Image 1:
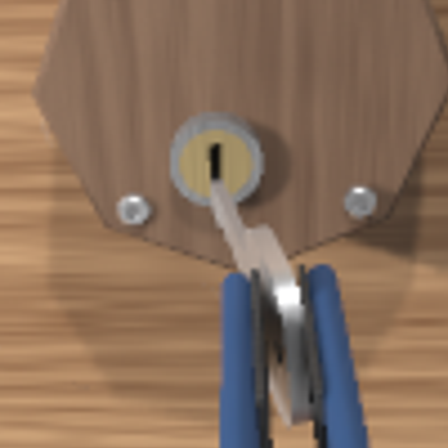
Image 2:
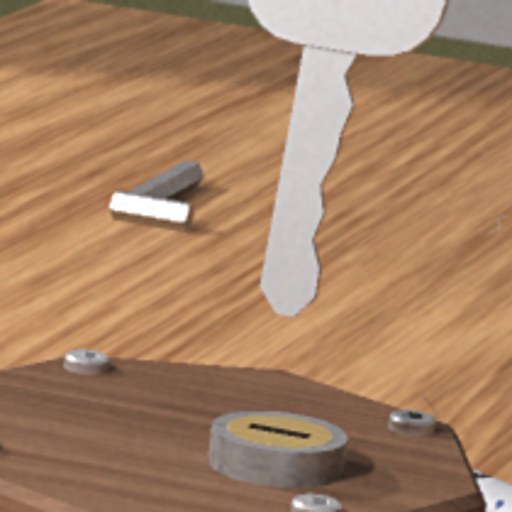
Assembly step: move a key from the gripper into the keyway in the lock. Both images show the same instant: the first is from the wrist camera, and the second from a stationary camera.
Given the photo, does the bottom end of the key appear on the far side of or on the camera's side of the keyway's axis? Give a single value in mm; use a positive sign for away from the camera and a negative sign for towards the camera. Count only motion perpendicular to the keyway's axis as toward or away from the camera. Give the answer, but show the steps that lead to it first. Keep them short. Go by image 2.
Image 2: leading end at (286, 314), keyway at (279, 431)
Image 1: leading end at (215, 193), keyway at (215, 164)
Let g be the gap along the axis, d the offset away from image 2's camera, and s the offset to the right in image 2
s ≈ -0.9 mm
In image 2 it looks 14.9 mm out along the axis: 0.96 g + 0.29 d = 14.9
In image 1 it looks 0.0 mm across the axis (right is positive): 0.95 d + 0.32 s = 0.0
Solving: g = 15.4 mm, d = 0.3 mm
Final answer: 0.3
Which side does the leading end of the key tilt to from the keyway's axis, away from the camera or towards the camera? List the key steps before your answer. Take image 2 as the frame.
If it were straight, the key would be seen about 75° from end-on
It's seen about 86° from end-on
Its tail end leans 86 - 75 = 11° away from the camera, so its leading end points towards the camera
Final answer: towards
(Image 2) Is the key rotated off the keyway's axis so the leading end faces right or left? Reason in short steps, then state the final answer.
Leading end at (286, 314)
30 mm back along its center line: (329, 80)
If it were straight, that would be at (313, 83)
The difference has a component of 15.9 px right
At about 7.99 px/mm, that's 15.9 / 7.99 = 2.0 mm
Its tail end leans asin(2.0 / 30) = 4° that way, so its leading end points left
Final answer: left
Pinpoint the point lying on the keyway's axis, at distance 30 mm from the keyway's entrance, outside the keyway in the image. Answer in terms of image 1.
(214, 235)
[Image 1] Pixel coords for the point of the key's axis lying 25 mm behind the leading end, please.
(245, 257)
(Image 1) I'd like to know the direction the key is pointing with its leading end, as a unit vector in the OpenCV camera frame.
[-0.17, -0.52, 0.84]
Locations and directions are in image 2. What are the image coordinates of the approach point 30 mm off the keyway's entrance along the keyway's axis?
(306, 204)
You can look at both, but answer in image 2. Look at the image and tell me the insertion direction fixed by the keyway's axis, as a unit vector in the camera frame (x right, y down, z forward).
[-0.06, 0.93, 0.36]
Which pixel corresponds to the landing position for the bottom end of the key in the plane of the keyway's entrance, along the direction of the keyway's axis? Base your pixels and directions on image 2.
(272, 429)
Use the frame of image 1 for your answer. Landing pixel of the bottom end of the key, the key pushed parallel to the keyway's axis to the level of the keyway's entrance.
(216, 160)
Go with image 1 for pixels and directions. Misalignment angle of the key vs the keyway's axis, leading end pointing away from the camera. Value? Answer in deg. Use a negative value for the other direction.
0
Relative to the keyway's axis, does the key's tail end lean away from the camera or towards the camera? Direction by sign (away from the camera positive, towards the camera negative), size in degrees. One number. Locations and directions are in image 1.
0
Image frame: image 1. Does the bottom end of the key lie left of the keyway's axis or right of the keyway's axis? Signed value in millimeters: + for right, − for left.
0.0
